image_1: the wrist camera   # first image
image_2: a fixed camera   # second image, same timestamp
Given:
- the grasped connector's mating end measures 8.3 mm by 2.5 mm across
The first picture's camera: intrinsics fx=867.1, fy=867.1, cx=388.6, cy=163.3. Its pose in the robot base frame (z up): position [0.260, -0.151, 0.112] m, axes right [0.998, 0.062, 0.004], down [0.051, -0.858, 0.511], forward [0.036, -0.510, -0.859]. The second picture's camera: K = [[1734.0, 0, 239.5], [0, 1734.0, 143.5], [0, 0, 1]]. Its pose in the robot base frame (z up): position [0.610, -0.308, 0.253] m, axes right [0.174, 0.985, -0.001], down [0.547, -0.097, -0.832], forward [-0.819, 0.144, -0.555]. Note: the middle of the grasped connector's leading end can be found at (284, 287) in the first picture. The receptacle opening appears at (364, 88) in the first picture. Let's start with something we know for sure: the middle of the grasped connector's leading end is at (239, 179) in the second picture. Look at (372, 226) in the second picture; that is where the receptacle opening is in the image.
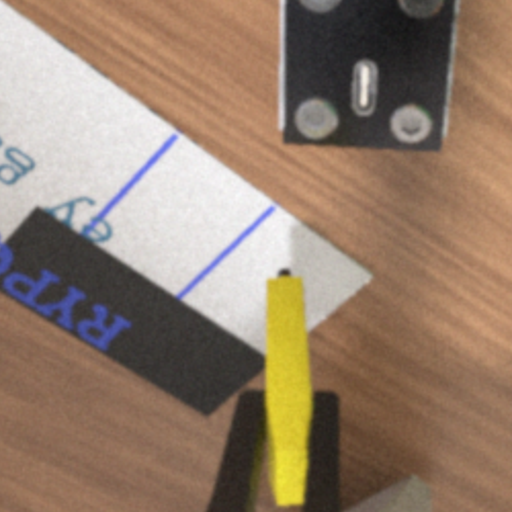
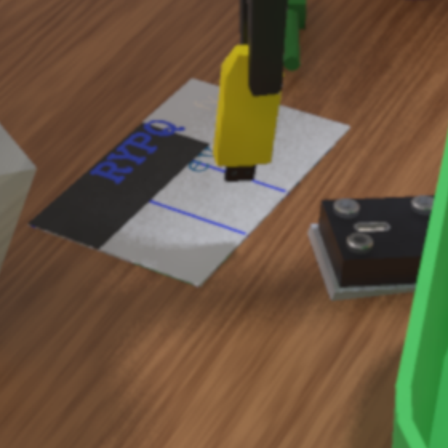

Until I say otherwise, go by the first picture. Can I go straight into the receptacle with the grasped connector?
No. Tilt the grasped connector's back end 7° left, pivoting on its tip. Shift the grasped connector 9 mm right and 34 mm toward the camera. Then push it straight in.
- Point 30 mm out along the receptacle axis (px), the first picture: (360, 172)
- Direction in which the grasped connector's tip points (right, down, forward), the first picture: [-0.13, -0.45, 0.88]
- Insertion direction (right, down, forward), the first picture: [-0.01, -0.44, 0.90]
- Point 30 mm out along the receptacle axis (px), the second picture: (386, 129)
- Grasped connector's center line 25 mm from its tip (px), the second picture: (248, 103)
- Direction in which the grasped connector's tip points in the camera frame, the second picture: [-0.09, 0.77, 0.64]
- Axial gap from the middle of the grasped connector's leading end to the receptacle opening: 8 mm
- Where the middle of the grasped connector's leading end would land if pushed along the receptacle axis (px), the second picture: (236, 205)
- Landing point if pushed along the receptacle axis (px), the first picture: (288, 260)
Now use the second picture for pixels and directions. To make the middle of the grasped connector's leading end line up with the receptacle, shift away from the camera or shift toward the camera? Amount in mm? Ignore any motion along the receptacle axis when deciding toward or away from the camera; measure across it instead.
Toward, 2 mm
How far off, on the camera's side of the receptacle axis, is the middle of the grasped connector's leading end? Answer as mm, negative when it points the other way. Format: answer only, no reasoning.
-2
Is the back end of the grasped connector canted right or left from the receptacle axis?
Right
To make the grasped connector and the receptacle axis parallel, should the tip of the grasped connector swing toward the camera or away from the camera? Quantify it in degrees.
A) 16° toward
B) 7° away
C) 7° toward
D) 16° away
C
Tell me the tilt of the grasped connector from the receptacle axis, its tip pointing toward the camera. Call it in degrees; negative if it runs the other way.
-7
